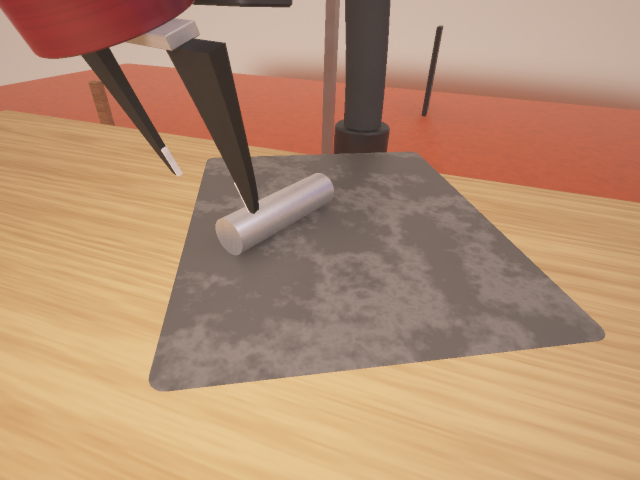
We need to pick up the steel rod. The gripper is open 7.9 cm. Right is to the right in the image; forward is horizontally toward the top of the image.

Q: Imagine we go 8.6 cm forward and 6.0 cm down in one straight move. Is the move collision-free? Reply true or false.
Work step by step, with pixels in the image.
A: Path of the gripper's tip: (212, 191) to (242, 207)
Height above the table: 7.7 cm to 1.7 cm
After 9.0 cm, a finger hits the steel rod at (266, 221).
Answer: false
